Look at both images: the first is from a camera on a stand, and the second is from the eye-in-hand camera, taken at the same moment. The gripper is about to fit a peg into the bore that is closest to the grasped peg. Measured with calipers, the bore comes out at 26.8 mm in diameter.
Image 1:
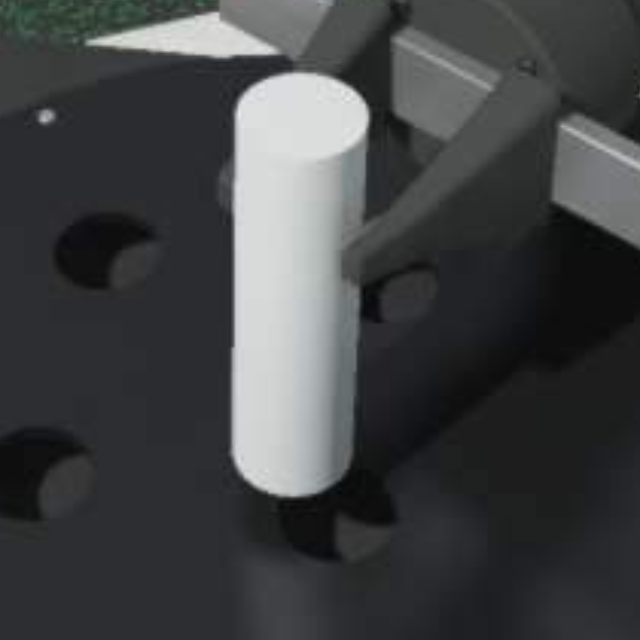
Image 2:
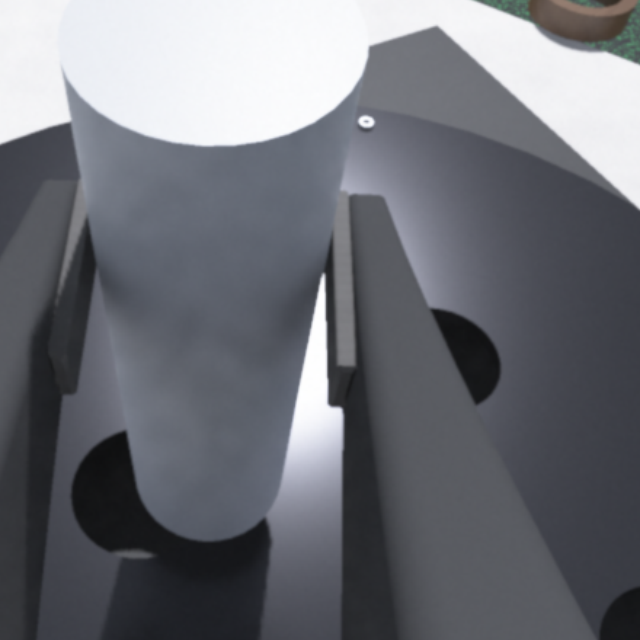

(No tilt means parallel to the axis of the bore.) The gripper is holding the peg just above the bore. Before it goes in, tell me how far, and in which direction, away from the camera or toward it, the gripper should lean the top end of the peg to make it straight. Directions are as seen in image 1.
3 degrees, toward the camera
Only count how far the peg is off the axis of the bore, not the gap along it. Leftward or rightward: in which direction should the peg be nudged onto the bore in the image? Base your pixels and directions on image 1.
Rightward
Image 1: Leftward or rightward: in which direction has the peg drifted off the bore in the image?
Leftward
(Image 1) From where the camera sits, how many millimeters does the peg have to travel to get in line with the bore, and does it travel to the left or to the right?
9.3 mm, to the right
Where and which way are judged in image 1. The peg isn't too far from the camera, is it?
Yes, it is.
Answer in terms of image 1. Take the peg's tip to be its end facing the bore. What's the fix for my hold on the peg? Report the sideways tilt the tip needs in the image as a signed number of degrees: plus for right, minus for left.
3°
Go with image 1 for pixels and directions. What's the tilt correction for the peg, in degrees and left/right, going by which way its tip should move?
3° right
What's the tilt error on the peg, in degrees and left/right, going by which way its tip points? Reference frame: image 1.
3° left
